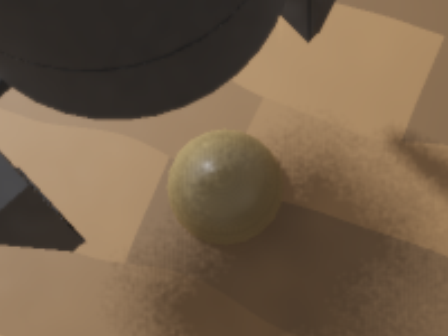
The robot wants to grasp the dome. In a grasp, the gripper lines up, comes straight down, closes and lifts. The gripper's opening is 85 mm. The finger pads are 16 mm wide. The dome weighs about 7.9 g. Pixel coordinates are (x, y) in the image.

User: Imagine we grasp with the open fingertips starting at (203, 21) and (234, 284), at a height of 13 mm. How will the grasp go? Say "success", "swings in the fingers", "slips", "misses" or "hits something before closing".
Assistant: slips
